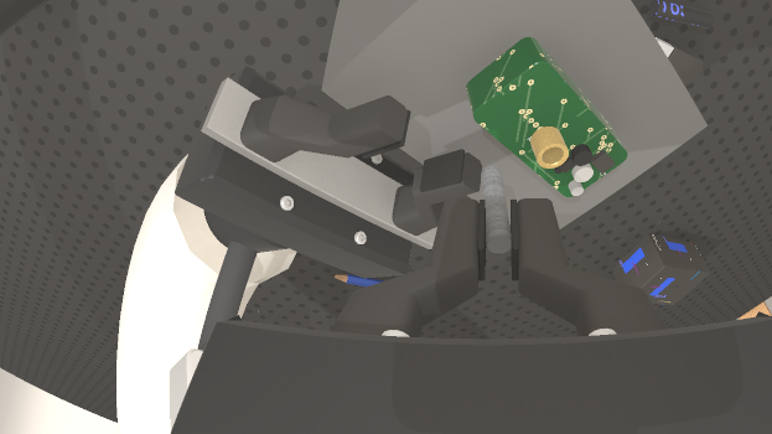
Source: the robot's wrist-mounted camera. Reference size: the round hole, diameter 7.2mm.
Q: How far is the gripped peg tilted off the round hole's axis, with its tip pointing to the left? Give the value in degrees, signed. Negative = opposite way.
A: -4.7

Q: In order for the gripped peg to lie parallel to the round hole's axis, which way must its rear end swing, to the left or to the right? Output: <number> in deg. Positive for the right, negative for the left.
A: 4.7

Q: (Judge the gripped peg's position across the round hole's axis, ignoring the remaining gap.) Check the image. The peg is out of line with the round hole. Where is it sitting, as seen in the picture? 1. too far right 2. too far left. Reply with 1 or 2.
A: 2

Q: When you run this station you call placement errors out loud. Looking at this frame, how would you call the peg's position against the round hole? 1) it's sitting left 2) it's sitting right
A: 1

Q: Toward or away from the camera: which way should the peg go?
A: Away from the camera

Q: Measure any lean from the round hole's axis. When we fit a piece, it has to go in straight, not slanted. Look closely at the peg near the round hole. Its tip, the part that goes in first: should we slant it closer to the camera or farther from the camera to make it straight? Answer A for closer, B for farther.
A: A

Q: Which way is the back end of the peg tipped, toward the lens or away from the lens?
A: Toward the lens

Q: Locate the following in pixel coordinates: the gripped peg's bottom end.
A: (491,174)

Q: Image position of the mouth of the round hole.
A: (553,156)

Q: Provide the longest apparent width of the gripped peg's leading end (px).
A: 21

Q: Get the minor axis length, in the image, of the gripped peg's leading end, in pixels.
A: 17

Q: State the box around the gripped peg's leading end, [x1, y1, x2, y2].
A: [481, 166, 502, 183]

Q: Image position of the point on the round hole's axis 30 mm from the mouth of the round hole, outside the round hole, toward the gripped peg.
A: (583,227)

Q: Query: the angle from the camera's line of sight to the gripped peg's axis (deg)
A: 37.9

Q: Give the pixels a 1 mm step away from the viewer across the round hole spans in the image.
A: 2.2

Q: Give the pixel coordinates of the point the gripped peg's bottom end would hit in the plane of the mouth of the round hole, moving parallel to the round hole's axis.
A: (487,160)
